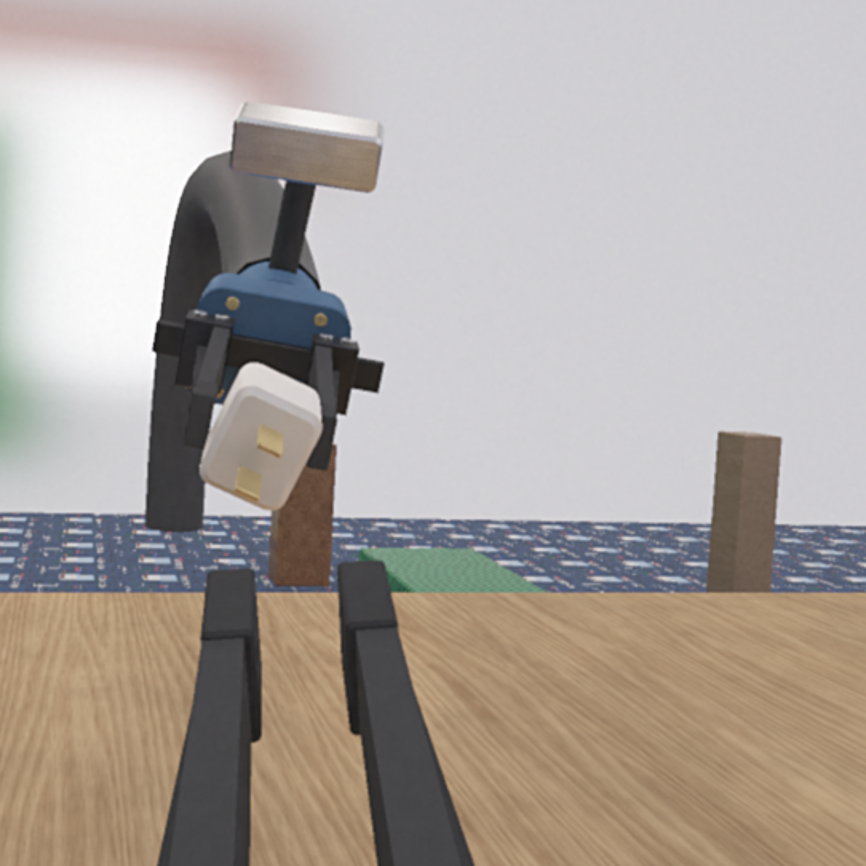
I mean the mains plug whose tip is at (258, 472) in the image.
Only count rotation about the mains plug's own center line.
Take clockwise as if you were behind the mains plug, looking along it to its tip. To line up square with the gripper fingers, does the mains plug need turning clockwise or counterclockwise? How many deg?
clockwise, 16°
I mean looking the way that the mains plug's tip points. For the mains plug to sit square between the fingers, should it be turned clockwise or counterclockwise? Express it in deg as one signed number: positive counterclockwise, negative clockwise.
-16
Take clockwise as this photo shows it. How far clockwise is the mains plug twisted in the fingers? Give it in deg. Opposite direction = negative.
16
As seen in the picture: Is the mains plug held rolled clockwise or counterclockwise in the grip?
clockwise
